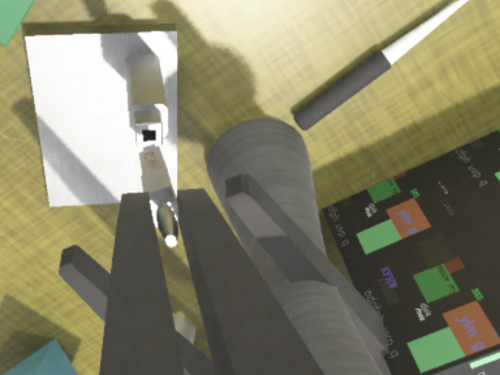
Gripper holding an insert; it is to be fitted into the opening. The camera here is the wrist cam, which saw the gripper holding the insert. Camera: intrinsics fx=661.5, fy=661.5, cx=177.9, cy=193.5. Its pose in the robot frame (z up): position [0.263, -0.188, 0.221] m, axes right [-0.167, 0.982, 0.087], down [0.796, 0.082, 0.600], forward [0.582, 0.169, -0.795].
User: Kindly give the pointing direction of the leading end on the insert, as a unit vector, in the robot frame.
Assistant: [0.24, 0.01, -0.97]
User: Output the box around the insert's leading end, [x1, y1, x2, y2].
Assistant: [142, 143, 159, 159]
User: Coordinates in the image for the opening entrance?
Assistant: (149, 135)
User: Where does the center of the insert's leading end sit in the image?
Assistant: (150, 151)
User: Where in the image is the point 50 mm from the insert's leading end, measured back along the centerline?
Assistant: (167, 226)
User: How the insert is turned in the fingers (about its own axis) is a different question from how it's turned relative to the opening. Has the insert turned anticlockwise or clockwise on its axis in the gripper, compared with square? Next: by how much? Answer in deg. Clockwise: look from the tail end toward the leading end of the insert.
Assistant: Unclear from this view: somewhere between 8.0 degrees anticlockwise and 37.0 degrees anticlockwise. A closer look or another angle would help.
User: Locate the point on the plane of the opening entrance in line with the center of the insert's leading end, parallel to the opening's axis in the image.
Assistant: (149, 136)
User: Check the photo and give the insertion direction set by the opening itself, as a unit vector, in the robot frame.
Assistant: [0.00, 0.00, -1.00]
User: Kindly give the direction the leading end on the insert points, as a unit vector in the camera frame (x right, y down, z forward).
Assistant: [-0.11, -0.39, 0.91]
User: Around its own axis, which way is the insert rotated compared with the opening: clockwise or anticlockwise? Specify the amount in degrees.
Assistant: Unclear from this view: somewhere between 8.0 degrees anticlockwise and 36.0 degrees anticlockwise. I'd look again from closer, or from another side.
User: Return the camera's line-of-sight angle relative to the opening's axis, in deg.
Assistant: 32.0 degrees
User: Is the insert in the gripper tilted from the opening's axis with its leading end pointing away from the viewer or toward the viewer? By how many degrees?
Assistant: Away, 13.5 degrees
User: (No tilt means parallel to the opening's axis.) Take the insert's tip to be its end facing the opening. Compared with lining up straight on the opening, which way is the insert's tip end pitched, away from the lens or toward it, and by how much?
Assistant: Away from the lens, 13.5°
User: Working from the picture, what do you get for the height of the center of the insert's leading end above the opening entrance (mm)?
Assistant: 8.2 mm
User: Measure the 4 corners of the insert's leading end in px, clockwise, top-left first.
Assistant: (142, 147), (154, 143), (159, 154), (146, 159)
